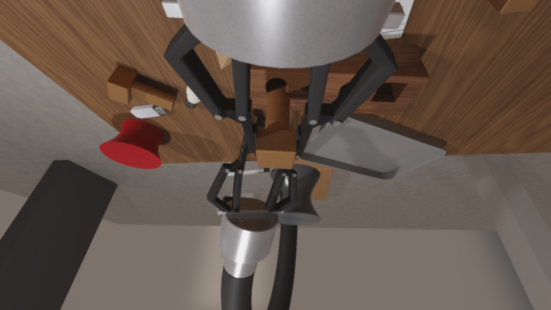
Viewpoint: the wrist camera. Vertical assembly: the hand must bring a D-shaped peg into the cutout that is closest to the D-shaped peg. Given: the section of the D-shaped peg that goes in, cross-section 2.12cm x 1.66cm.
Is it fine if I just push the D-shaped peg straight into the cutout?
No. Tilt the D-shaped peg's rear end 3.0° nearer to the camera, pivoting on its leading end. Move the D-shaped peg 0.002 m to the left and 0.004 m nearer to the camera. Then slide it straight in.
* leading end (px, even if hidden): [278, 97]
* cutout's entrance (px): [276, 87]
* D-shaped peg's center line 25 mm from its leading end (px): [277, 119]
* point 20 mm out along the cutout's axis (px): [275, 103]
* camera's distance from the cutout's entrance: 20.6 cm
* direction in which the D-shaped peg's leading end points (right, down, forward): [0.05, -0.89, 0.46]
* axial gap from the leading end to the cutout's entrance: 0.008 m
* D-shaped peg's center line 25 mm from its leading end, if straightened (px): [277, 118]
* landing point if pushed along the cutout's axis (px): [279, 91]
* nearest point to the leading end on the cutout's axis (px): [276, 94]
